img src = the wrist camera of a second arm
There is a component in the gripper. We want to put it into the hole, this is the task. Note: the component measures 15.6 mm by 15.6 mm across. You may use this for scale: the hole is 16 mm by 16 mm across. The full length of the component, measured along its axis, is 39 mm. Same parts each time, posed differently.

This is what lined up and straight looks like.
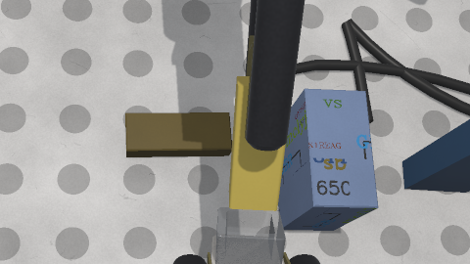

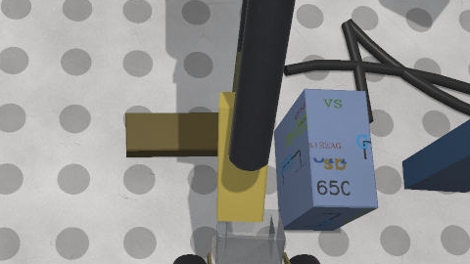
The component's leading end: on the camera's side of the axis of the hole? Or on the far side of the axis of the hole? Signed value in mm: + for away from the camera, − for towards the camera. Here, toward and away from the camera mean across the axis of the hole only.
+2.2
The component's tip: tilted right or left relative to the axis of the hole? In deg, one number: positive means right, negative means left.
+1.6
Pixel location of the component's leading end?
(239, 209)
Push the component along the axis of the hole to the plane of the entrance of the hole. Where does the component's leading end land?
(239, 218)
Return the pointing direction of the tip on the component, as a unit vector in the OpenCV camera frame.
[0.05, 0.84, 0.55]

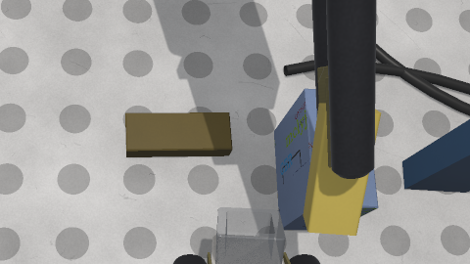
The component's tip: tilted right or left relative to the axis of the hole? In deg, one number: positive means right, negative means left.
+0.6
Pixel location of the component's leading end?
(328, 224)
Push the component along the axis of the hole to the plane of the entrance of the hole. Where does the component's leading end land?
(328, 226)
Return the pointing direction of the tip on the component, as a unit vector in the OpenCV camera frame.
[-0.01, 0.91, 0.42]

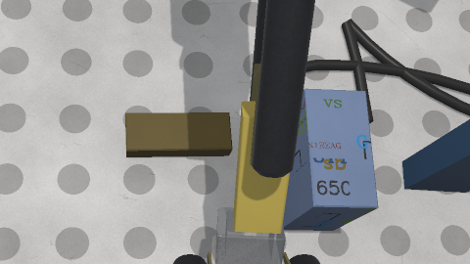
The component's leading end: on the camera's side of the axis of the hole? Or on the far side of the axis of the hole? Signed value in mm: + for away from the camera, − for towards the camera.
-0.5
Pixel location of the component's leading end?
(256, 220)
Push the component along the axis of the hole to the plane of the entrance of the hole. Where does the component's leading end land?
(256, 223)
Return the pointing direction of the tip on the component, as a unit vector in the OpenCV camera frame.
[0.01, 0.84, 0.54]

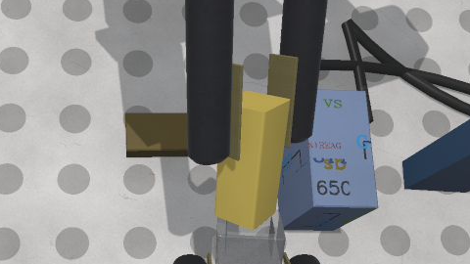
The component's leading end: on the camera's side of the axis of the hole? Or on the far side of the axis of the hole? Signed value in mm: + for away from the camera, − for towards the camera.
-0.9
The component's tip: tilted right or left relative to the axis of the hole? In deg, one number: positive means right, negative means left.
+0.1
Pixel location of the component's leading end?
(245, 213)
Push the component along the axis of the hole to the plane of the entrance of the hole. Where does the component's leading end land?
(244, 222)
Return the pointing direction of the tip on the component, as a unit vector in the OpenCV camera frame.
[0.02, 0.84, 0.54]
